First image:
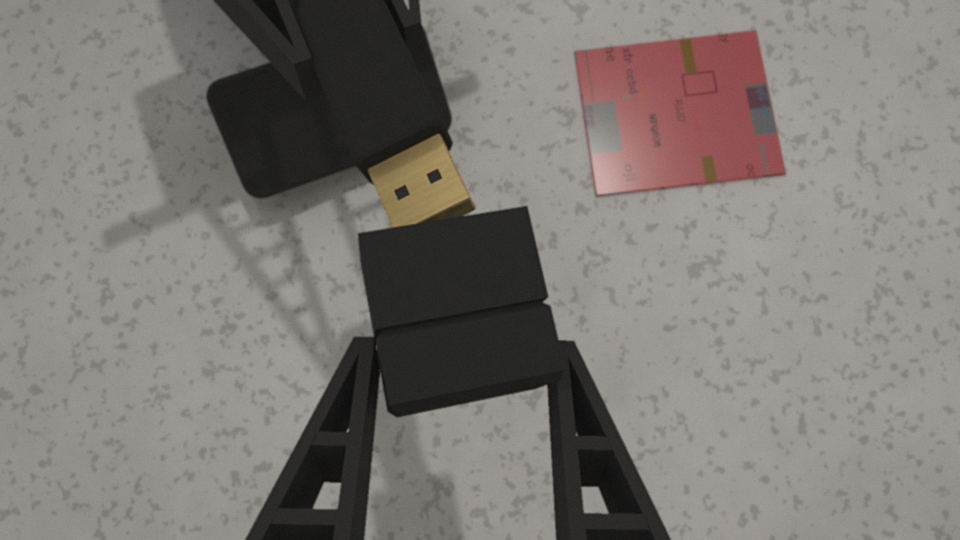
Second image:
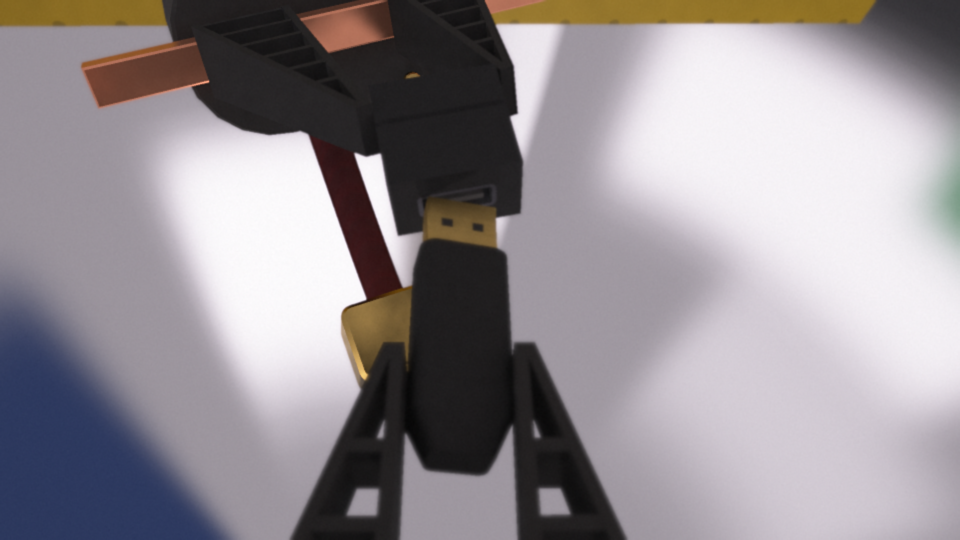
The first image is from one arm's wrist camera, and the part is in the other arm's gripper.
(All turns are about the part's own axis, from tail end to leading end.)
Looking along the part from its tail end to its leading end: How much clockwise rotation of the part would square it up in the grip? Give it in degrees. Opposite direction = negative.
-13

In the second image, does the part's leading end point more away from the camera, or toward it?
away

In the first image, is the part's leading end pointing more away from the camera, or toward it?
toward

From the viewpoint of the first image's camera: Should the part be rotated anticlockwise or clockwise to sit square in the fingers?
clockwise

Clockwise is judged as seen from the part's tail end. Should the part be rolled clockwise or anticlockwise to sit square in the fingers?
anticlockwise
